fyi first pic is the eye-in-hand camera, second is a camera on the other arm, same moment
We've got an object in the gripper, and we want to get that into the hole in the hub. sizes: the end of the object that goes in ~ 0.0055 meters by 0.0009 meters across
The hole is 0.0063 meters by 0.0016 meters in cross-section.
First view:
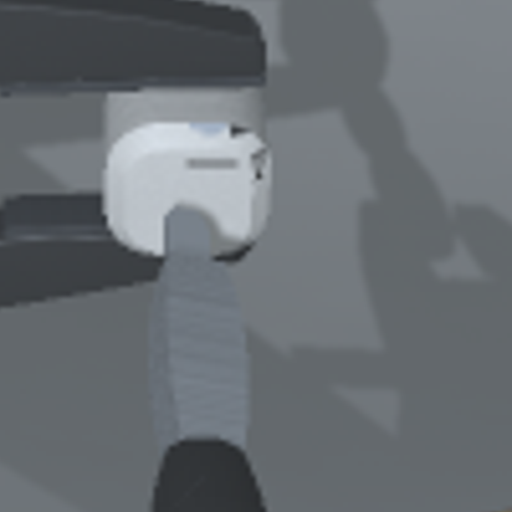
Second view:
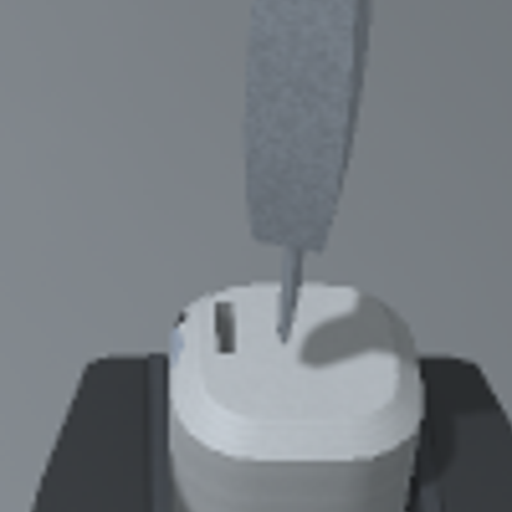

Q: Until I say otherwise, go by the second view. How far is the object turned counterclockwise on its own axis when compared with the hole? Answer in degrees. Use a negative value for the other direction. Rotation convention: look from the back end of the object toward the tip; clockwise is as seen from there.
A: -15
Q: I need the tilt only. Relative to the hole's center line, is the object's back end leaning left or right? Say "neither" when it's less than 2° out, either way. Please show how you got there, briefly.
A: Tip at (287, 332)
20 mm back along its center line: (302, 144)
If it were straight, that would be at (304, 146)
The difference has a component of 1.8 px left
At about 13.25 px/mm, that's 1.8 / 13.25 = 0.1 mm
Its back end leans asin(0.1 / 20) = 0° that way
Answer: neither
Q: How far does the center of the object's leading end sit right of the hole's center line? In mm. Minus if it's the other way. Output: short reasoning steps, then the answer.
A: Tip at (287, 332), hole at (225, 326)
Gap along the axis ≈ 2.8 mm
Pushed straight in, it lands at (285, 355)
Its miss has a component of 61.7 px right
Scale that way ≈ 11.79 px/mm
Offset = 61.7 / 11.79 = 5.2 mm
Answer: 5.2
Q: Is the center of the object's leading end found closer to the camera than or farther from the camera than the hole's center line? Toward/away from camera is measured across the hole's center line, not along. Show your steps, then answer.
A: The second view: tip at (287, 332), hole at (225, 326)
The first view: tip at (184, 209), hole at (212, 164)
Let g be the gap along the axis, d the offset away from the second view's camera, and s the offset to the right in the second view
s ≈ 5.2 mm
In the second view it looks -0.2 mm out along the axis: 0.71 g + 0.71 d - 0.02 s = -0.2
In the first view it looks -4.0 mm across the axis (right is positive): 0.98 d - 0.22 s = -4.0
Solving: g = 2.8 mm, d = -2.9 mm
Answer: Closer
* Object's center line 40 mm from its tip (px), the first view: (203, 438)
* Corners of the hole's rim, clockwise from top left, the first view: (187, 159), (238, 159), (237, 170), (186, 169)
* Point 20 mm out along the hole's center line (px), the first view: (222, 268)
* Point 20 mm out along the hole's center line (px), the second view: (235, 145)
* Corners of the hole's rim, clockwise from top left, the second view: (214, 300), (233, 300), (236, 353), (217, 353)
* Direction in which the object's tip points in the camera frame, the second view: [0.01, 0.68, 0.73]
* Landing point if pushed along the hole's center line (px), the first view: (183, 195)
